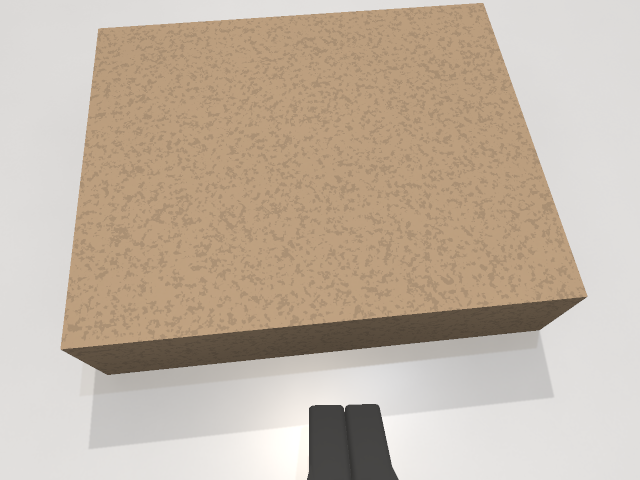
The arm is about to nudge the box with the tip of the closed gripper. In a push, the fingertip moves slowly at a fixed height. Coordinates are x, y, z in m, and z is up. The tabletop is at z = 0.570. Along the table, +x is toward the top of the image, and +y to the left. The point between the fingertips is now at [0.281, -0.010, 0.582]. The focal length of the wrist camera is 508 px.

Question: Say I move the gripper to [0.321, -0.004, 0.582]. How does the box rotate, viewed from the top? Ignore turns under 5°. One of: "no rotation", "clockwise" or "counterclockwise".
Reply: no rotation

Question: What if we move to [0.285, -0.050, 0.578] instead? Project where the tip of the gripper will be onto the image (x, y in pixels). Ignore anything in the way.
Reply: [500, 408]

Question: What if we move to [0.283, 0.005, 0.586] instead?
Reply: [283, 412]

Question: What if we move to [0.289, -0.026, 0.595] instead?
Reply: [414, 375]

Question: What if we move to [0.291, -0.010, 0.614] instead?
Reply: [351, 349]
